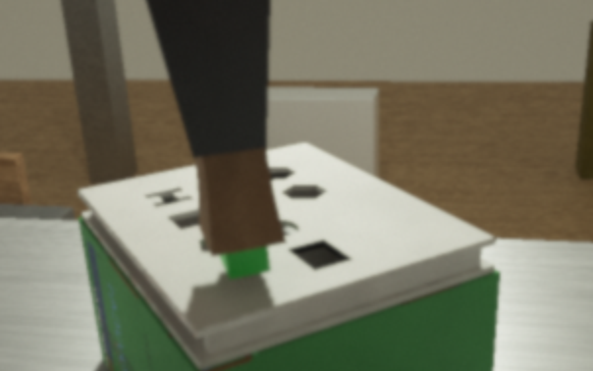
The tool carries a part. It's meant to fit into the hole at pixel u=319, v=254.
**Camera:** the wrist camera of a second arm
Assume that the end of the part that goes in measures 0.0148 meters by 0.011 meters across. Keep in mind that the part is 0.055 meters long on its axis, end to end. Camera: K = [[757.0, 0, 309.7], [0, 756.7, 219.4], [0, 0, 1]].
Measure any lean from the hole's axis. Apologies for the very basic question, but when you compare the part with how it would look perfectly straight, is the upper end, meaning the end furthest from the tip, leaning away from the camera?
Yes

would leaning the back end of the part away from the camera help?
no

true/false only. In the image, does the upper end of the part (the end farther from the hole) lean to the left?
true

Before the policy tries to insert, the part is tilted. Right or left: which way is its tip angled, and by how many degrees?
Right, 4 degrees

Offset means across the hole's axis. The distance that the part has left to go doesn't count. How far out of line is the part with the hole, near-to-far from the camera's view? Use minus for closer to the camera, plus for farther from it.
-10.6 mm

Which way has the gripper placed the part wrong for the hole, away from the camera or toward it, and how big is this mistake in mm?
Toward the camera, 10.6 mm.

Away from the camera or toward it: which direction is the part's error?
Toward the camera.

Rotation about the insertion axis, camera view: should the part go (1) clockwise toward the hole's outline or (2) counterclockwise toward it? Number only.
2

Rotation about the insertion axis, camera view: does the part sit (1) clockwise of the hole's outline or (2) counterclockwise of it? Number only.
1

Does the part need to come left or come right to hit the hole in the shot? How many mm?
Right, 20.4 mm

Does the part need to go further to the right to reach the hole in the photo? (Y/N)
Y

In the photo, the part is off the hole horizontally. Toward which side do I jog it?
The right side
